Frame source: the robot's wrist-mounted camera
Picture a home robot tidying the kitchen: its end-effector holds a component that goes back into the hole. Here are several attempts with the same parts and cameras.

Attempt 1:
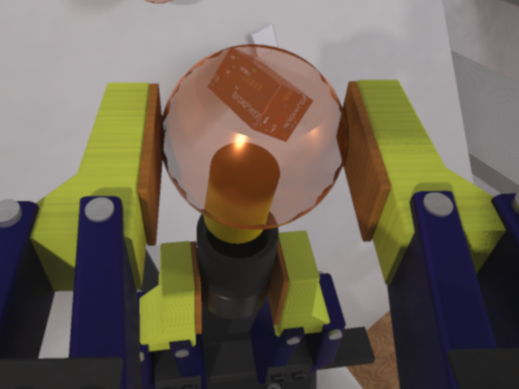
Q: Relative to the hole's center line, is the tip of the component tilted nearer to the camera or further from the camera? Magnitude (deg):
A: Further, 3°
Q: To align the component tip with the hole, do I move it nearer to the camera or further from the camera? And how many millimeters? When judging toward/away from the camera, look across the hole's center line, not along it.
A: Further, 5.1 mm
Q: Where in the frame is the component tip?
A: (234, 216)
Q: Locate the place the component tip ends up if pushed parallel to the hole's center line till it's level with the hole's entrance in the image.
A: (232, 243)
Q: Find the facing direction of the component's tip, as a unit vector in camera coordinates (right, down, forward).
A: [-0.10, 0.65, 0.75]

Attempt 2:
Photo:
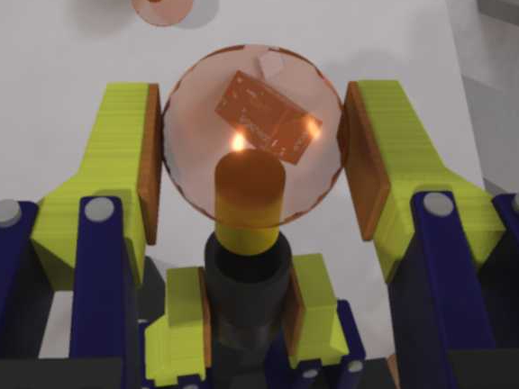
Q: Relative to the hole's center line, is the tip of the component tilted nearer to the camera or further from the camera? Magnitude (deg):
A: 0°
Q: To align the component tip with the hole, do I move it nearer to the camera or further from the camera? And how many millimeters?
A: Nearer, 0.1 mm
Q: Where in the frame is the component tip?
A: (246, 229)
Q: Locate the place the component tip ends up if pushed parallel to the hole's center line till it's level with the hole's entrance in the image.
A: (245, 251)
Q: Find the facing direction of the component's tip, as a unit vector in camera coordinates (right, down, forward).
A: [-0.01, 0.74, 0.67]

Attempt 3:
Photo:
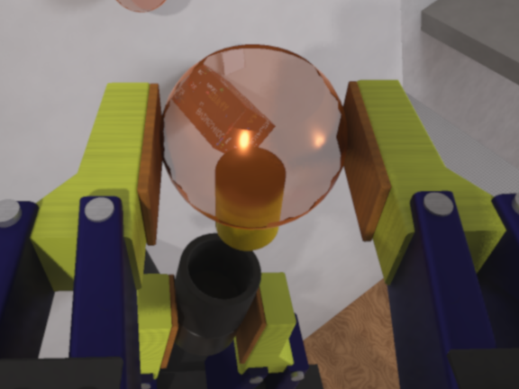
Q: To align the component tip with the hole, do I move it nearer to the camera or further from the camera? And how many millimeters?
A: Nearer, 2.5 mm
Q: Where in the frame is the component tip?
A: (246, 225)
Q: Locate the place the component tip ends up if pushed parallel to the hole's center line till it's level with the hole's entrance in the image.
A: (231, 264)
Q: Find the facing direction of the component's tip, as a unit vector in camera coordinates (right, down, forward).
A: [0.00, 0.71, 0.70]

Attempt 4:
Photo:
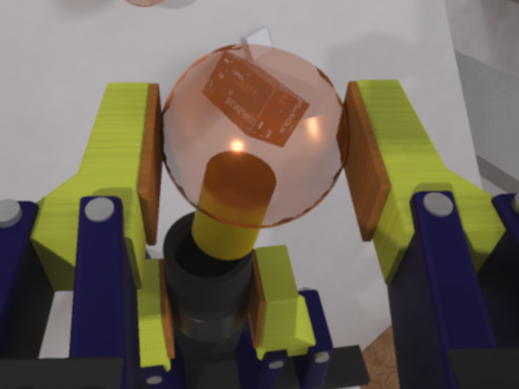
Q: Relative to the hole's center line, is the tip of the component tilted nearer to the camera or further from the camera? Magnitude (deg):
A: Nearer, 6°
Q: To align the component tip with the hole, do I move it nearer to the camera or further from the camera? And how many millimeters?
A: Further, 1.2 mm
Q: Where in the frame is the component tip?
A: (223, 234)
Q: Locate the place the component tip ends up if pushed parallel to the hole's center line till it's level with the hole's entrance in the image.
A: (223, 248)
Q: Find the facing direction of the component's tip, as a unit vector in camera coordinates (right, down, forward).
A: [-0.19, 0.77, 0.61]

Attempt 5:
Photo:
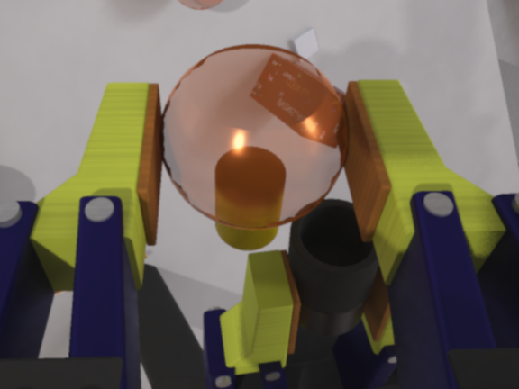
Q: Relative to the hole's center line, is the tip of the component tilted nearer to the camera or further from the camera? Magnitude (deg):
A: Further, 1°
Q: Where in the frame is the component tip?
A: (246, 225)
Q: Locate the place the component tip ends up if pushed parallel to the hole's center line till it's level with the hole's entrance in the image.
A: (246, 227)
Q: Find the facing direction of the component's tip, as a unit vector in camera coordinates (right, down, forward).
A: [0.00, 0.71, 0.70]

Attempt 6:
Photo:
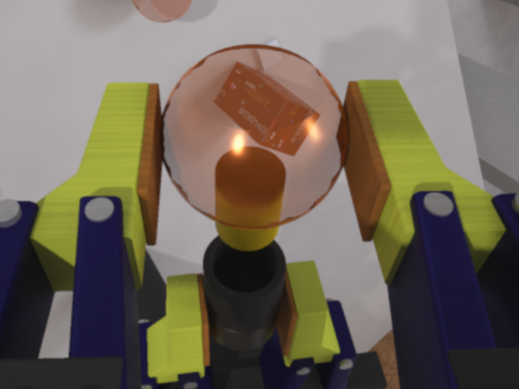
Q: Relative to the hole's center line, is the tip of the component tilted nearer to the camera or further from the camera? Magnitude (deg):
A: 0°
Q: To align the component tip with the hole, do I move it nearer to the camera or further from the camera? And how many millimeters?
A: 0.0 mm
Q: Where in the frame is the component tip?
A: (246, 225)
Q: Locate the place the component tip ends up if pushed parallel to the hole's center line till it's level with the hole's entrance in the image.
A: (244, 261)
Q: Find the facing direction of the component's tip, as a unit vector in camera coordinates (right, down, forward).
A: [0.00, 0.71, 0.70]

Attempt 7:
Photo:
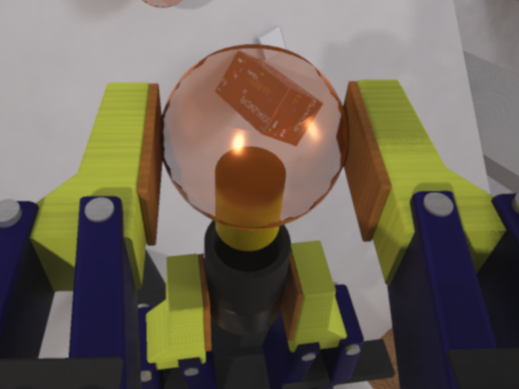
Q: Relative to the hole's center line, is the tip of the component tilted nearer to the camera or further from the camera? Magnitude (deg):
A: 0°
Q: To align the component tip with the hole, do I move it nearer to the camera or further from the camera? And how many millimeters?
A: Further, 0.7 mm
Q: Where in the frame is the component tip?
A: (246, 225)
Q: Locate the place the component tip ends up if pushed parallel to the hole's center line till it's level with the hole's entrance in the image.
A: (245, 242)
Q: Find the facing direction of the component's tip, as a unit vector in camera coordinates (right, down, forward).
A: [0.00, 0.71, 0.70]

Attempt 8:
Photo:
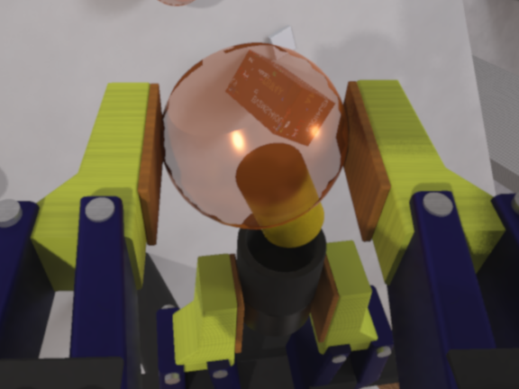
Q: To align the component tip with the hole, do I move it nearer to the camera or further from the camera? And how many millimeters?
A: Nearer, 1.1 mm
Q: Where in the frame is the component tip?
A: (293, 220)
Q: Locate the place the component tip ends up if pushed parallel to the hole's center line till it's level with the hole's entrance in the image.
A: (290, 238)
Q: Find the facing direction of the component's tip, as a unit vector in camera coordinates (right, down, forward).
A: [0.36, 0.67, 0.65]
